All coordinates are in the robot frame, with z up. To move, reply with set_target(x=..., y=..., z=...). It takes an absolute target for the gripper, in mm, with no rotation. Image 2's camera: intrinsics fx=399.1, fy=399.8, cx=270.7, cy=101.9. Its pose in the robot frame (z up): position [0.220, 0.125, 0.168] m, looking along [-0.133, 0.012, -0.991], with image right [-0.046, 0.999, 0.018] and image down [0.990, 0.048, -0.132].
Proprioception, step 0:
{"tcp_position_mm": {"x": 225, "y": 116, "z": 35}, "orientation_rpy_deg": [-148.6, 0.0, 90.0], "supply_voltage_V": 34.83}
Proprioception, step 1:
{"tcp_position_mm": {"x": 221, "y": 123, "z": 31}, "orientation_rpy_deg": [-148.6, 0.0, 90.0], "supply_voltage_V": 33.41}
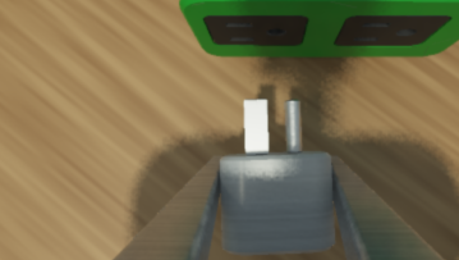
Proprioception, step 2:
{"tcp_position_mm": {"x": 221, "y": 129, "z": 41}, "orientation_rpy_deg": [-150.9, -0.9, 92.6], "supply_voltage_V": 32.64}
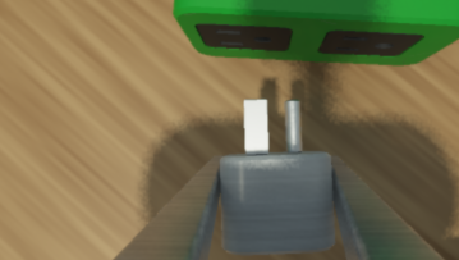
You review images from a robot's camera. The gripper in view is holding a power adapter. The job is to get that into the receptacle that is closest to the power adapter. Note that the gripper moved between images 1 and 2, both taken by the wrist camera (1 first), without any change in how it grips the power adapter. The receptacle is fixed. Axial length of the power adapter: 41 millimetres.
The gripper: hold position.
set_target(x=221, y=129, z=41)
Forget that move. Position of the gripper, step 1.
{"x": 221, "y": 123, "z": 31}
